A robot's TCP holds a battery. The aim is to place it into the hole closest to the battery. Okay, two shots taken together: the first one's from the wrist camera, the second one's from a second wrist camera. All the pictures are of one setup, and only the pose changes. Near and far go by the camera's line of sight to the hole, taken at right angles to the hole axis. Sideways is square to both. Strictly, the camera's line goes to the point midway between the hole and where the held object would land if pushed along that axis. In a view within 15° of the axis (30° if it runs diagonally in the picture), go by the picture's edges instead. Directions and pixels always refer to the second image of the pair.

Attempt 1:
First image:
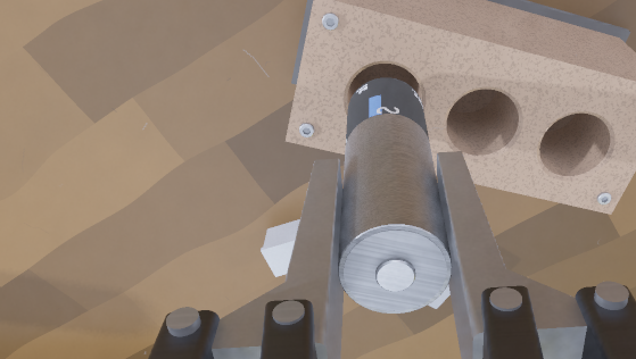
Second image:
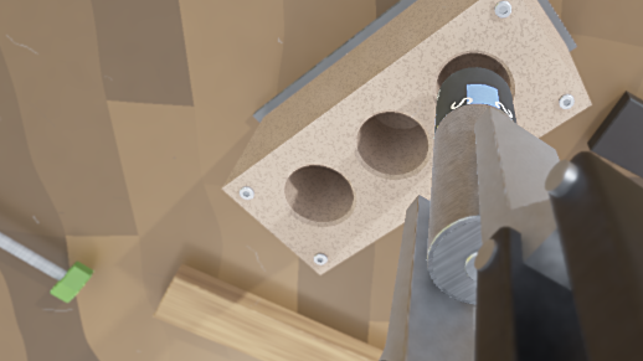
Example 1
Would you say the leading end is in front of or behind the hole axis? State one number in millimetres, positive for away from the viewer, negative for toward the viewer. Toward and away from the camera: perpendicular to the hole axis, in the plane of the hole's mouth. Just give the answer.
0
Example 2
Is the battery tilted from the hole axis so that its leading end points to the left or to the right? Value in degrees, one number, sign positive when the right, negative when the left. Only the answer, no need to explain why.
0.0
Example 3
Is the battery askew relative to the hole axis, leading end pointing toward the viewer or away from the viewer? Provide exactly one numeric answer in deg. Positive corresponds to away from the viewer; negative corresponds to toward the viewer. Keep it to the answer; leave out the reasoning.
0.0

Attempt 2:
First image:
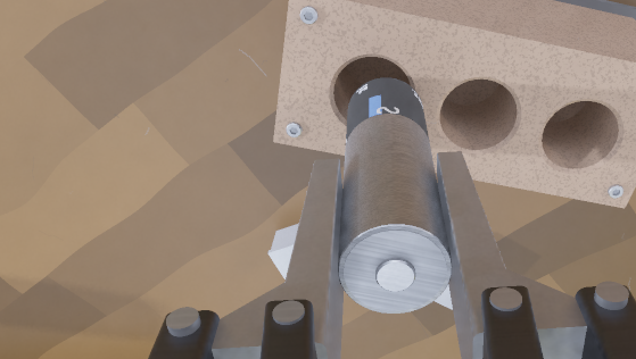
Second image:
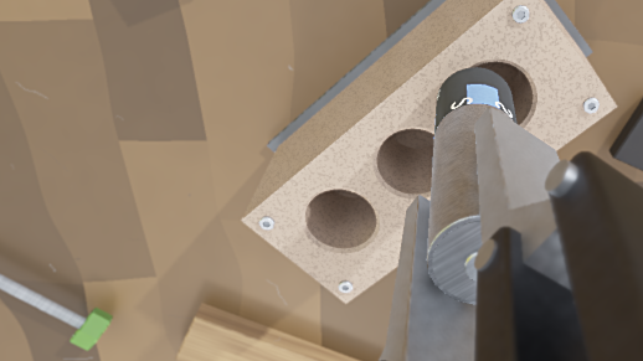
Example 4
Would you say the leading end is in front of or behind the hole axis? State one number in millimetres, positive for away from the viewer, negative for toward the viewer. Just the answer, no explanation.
-1
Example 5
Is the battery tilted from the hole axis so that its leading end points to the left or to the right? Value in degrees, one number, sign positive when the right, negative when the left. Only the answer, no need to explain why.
+1.8
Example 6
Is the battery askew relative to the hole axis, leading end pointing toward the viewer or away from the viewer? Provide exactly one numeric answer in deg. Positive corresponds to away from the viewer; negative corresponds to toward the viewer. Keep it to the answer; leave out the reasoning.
-2.2

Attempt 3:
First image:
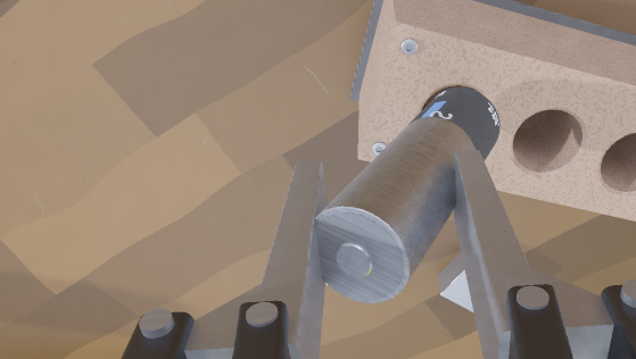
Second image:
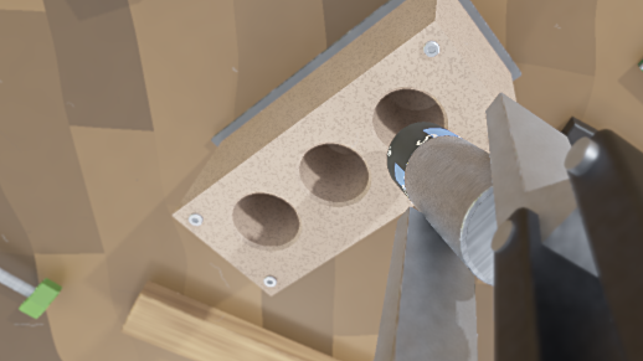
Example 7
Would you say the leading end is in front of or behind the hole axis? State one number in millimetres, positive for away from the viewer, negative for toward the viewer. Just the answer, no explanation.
+3
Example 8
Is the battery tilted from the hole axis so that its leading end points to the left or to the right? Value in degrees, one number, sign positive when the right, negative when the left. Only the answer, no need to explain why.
-14.3
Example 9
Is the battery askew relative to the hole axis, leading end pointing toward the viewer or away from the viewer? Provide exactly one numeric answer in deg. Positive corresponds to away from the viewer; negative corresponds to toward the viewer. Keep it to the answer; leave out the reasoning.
+19.5

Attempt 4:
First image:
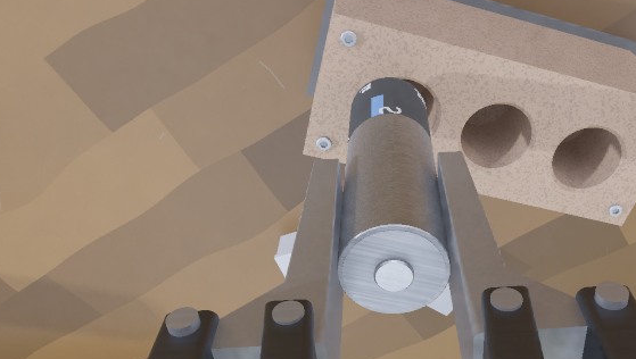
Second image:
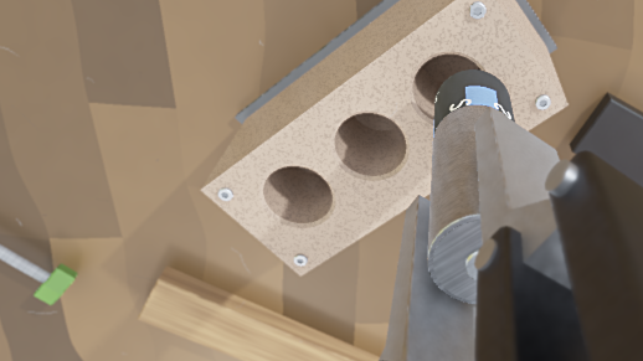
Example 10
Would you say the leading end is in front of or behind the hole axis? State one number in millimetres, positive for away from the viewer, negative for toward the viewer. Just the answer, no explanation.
0
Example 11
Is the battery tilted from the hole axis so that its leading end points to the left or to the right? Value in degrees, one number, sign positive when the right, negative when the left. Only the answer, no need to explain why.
-0.3
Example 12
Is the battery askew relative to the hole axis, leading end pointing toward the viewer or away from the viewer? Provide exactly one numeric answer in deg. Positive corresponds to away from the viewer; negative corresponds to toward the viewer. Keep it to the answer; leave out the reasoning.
+0.4

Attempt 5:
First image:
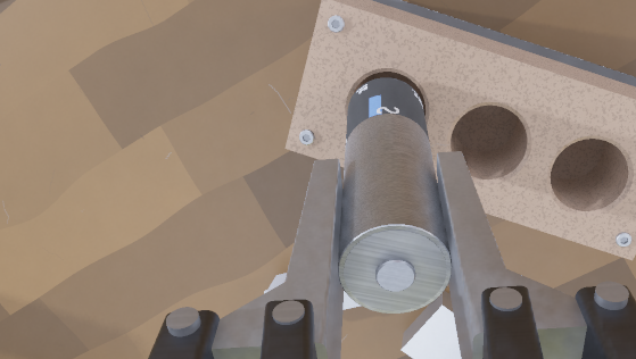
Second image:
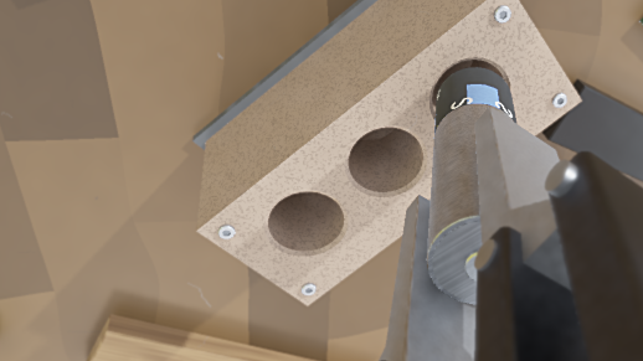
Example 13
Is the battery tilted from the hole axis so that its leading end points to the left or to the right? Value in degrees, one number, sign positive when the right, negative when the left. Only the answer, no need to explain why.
+11.7
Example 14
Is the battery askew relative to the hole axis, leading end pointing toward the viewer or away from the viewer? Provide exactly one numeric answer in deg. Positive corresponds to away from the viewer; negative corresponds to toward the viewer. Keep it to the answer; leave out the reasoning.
+9.5

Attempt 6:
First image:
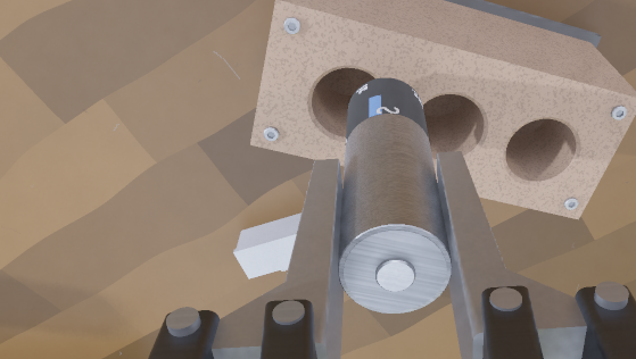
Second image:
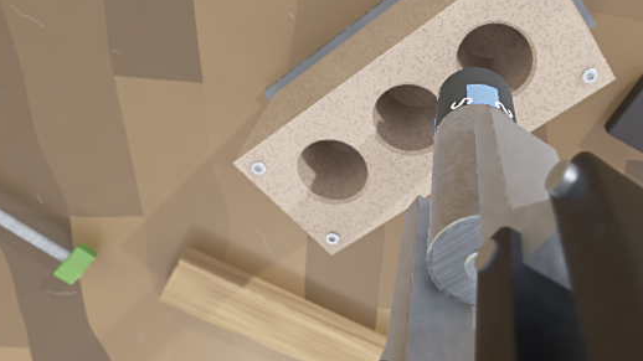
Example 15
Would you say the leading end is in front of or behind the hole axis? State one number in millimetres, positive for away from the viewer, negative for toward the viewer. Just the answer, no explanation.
+8
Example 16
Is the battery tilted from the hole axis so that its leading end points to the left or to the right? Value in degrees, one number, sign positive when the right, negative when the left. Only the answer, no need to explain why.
-0.3
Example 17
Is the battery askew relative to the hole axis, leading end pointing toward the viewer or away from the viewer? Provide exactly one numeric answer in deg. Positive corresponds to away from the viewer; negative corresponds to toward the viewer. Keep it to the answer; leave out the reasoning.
0.0
